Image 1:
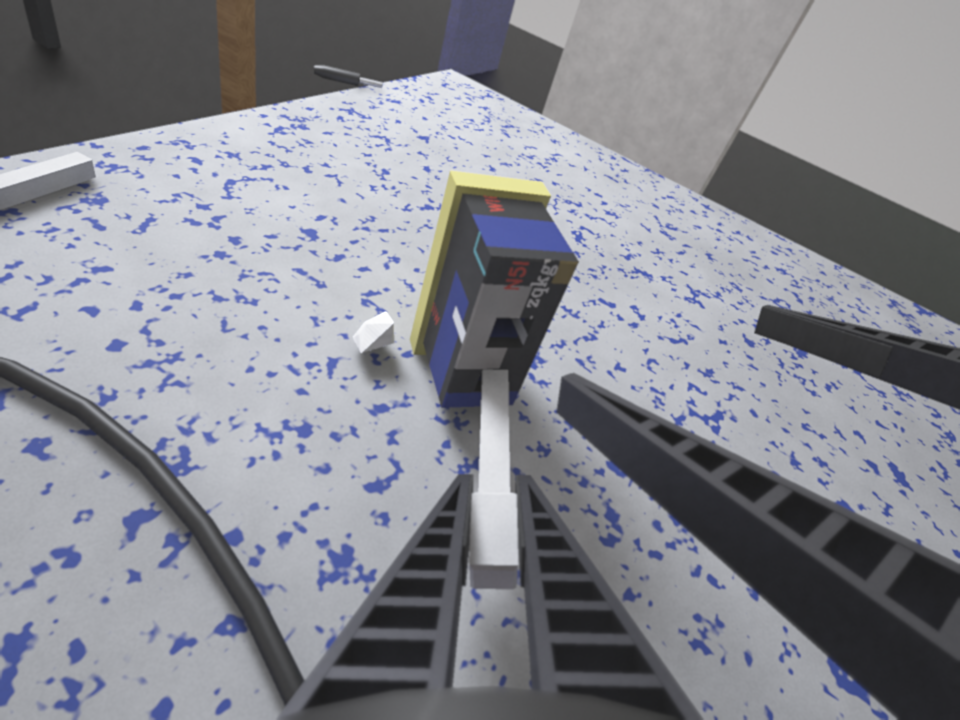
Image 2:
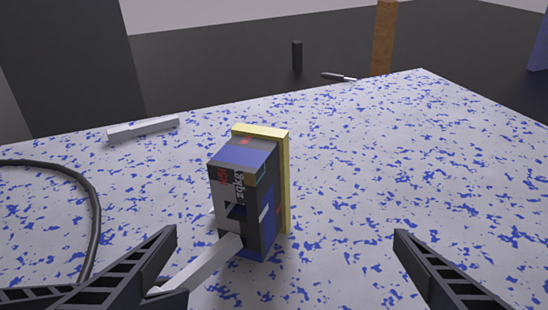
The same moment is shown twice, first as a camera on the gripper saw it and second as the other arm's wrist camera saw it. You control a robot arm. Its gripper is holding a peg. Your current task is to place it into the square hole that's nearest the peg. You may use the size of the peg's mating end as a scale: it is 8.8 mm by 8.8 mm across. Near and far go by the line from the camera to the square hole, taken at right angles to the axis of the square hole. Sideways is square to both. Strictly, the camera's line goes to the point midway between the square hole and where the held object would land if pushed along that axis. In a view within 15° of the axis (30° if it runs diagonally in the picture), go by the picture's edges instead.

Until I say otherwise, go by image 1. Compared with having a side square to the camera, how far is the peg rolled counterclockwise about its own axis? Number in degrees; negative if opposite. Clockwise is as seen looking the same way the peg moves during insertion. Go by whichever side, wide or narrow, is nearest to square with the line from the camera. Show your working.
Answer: Across its tip, its midline runs from [482, 378] to [507, 378]
Square to the camera, that would run from [482, 378] to [507, 378]
So it's rolled about 0°
So: 0
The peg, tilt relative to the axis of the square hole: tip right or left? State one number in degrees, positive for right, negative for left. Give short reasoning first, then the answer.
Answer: Tip at [495, 378]
50 mm back along its center line: [494, 500]
If it were straight, that would be at [541, 502]
The difference has a component of 43.6 px left
At about 3.42 px/mm, that's 43.6 / 3.42 = 12.7 mm
Its rear end leans asin(12.7 / 50) = 15° that way, so its tip points right
So: 15
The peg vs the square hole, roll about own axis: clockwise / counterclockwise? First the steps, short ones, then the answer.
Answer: Across its tip, its midline runs from [482, 378] to [507, 378]
Matched to the square hole, that would run from [483, 376] to [507, 381]
So it's rolled about 16° counterclockwise
So: Counterclockwise
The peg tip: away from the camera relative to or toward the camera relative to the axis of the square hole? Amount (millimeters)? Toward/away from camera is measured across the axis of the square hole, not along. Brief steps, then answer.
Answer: Image 1: tip at [495, 378], square hole at [490, 382]
Image 2: tip at [236, 239], square hole at [239, 242]
Let g be the gap along the axis, d the offset away from image 1's camera, and s the offset to the right in image 1
s ≈ 2.2 mm
In image 1 it looks -0.6 mm out along the axis: 0.79 g + 0.62 d = -0.6
In image 2 it looks -2.7 mm across the axis (right is positive): 0.83 d + 0.55 s = -2.7
Solving: g = 2.9 mm, d = -4.7 mm
So: Toward, 4.7 mm
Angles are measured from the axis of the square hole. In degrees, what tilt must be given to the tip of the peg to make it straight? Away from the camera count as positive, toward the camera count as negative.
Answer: -9°
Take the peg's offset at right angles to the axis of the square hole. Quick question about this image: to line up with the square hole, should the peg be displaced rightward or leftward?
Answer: It should be displaced leftward.
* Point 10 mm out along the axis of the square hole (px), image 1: [497, 403]
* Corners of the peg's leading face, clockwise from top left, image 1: [482, 369], [508, 369], [507, 387], [482, 387]
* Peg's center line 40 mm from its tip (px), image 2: [183, 283]
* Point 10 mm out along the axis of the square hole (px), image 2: [232, 253]
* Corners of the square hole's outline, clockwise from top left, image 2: [231, 234], [246, 238], [247, 249], [233, 245]
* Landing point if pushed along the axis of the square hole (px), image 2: [238, 235]
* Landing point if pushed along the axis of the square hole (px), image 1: [493, 372]
